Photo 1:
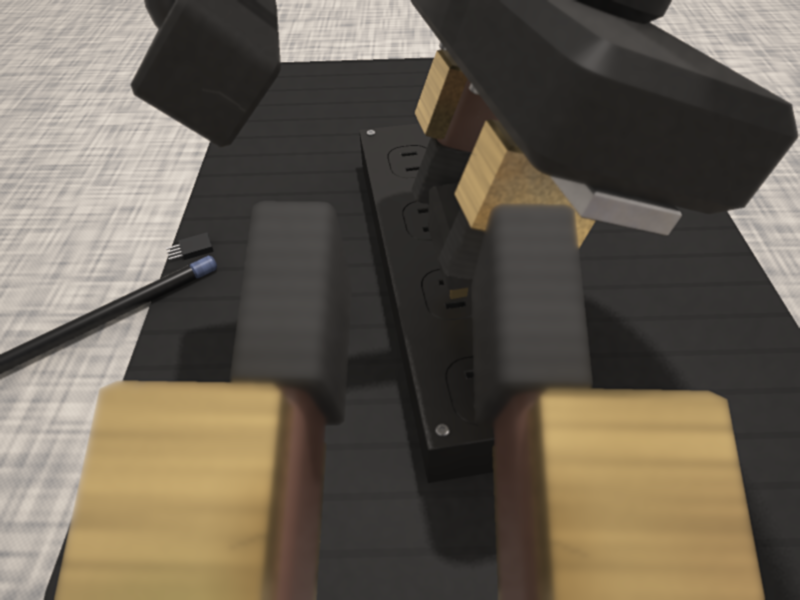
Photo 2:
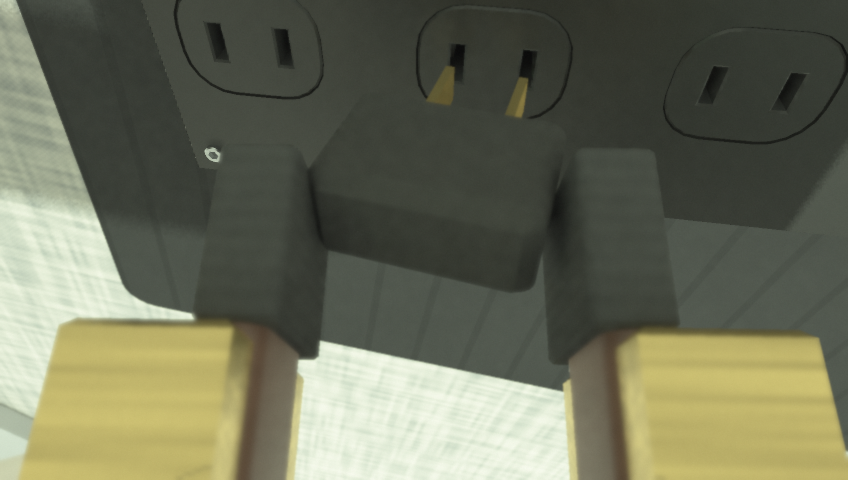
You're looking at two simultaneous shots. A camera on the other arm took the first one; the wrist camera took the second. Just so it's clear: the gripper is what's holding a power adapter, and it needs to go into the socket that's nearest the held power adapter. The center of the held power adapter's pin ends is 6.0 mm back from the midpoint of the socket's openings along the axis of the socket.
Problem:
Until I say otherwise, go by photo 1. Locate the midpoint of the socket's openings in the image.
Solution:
(451, 292)

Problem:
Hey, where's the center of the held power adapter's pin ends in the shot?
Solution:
(454, 282)

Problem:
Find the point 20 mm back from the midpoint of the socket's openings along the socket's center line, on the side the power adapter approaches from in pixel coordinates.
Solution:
(454, 254)

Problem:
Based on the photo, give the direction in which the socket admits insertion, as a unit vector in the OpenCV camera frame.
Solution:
[0.02, 0.68, 0.74]

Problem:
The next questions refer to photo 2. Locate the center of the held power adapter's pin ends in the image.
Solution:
(485, 87)

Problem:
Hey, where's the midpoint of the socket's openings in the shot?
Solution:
(491, 67)

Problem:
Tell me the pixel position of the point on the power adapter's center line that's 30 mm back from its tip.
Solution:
(436, 195)

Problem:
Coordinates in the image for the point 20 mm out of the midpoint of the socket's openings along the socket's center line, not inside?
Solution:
(484, 133)

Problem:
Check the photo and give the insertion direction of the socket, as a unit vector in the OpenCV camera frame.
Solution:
[0.14, -0.72, 0.68]

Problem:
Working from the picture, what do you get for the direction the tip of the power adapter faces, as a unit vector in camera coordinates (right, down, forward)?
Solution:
[0.30, -0.68, 0.67]

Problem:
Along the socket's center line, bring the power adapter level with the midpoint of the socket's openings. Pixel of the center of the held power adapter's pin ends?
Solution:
(487, 69)

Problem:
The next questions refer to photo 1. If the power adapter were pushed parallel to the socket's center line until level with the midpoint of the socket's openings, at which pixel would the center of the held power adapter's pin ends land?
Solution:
(453, 293)

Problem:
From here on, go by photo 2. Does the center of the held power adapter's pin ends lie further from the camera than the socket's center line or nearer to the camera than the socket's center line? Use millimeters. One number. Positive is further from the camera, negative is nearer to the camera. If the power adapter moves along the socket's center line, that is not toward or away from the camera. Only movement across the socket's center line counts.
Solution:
0.6

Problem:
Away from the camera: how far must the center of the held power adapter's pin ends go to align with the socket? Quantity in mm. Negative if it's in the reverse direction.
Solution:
-0.6

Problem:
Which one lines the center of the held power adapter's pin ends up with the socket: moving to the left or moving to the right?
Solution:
Right

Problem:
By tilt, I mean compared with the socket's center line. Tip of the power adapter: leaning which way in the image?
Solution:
Right

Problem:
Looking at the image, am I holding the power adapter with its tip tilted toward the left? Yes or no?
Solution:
No

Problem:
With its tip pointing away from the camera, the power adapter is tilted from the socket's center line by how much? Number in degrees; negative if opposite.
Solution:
1.3

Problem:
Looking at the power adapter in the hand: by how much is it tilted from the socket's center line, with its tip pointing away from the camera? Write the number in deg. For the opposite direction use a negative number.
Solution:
1.3

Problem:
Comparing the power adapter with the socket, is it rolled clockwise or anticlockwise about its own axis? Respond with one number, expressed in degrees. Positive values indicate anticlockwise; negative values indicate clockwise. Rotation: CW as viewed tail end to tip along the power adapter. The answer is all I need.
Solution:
1.3

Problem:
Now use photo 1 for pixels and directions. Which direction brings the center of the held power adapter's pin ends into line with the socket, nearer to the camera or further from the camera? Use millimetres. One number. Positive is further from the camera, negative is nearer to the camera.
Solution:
0.5
